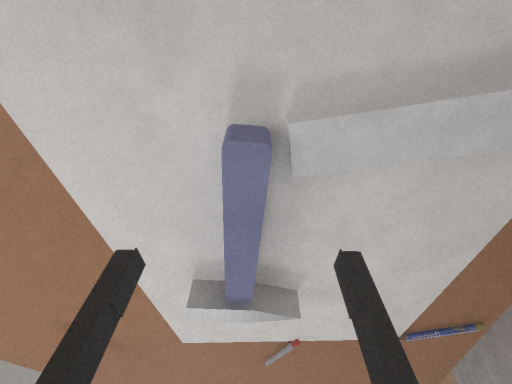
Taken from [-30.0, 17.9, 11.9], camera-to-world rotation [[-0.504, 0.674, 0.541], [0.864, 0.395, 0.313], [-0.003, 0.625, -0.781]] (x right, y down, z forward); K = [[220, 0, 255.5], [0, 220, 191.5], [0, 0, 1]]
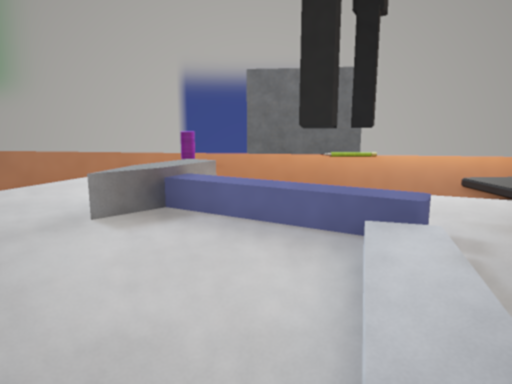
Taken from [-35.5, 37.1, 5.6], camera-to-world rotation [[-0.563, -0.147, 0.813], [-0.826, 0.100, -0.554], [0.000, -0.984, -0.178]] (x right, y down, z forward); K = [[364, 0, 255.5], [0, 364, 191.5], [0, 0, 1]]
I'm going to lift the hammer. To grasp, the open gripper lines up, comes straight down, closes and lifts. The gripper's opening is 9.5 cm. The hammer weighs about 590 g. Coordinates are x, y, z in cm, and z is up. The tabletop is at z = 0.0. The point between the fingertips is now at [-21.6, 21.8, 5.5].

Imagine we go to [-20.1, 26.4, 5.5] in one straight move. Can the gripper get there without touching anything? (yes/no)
yes
